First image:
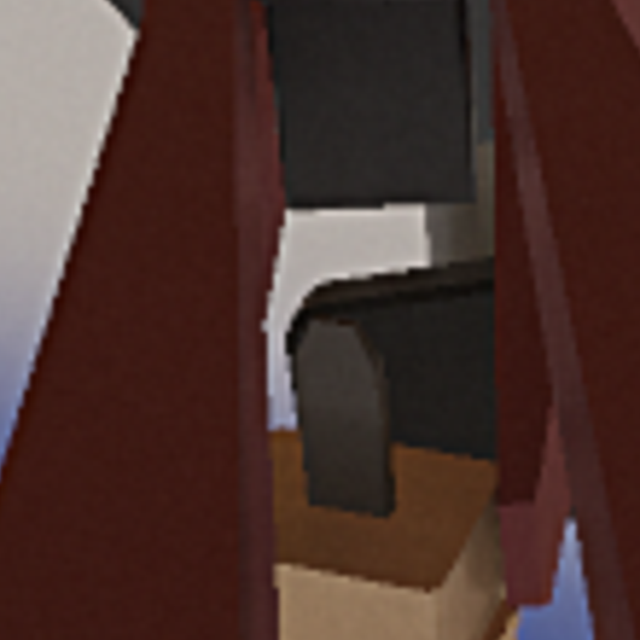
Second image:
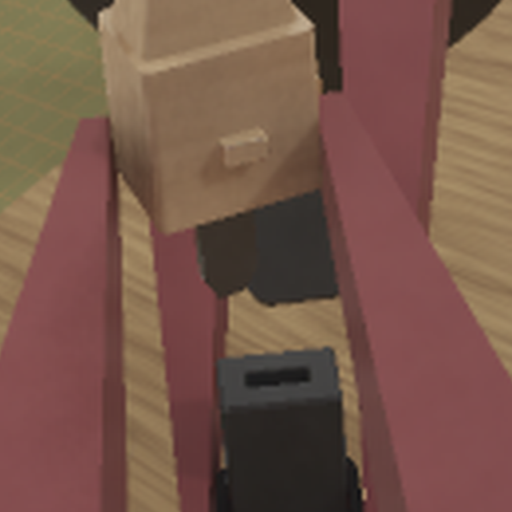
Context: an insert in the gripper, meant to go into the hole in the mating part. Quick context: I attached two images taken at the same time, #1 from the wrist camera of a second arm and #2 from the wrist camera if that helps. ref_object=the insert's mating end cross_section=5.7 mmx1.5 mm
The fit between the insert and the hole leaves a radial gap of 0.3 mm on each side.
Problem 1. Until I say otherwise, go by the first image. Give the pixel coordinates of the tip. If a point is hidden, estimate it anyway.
(334,320)

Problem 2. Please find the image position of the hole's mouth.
(383,176)

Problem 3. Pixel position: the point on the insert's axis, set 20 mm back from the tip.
(360,588)

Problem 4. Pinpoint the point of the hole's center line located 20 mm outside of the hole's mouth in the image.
(408,440)

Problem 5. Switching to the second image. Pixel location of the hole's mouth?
(277,376)

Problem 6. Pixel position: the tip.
(231,293)

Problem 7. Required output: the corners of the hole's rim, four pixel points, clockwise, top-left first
(245,372), (308,366), (310,380), (247,386)

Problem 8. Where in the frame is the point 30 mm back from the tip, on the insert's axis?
(204,24)

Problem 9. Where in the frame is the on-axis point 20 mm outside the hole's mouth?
(263,211)

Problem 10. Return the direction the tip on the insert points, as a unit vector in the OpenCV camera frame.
[0.09, 0.91, 0.40]

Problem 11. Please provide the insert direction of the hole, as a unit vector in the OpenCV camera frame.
[0.09, 0.89, 0.44]

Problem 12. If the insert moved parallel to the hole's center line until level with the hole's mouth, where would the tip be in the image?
(237,359)

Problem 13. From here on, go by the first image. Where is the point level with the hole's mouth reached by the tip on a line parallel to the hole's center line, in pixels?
(322,206)

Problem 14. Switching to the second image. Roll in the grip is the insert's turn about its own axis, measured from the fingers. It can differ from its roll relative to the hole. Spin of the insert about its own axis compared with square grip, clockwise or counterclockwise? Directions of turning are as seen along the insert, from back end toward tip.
counterclockwise

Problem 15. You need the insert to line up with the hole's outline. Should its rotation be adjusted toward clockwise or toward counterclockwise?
It should be adjusted toward clockwise.

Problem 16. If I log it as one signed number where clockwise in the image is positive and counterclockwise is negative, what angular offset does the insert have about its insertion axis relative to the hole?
-19°

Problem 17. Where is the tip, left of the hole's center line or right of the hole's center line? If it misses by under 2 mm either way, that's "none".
left

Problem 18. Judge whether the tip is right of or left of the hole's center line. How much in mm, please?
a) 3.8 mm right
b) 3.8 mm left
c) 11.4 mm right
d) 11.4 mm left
b

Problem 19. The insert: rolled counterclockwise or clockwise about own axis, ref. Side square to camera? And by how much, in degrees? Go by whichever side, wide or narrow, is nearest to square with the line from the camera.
counterclockwise, 19 deg

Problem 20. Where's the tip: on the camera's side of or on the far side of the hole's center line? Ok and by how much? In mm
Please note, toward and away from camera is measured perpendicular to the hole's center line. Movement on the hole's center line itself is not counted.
far side, 3.1 mm
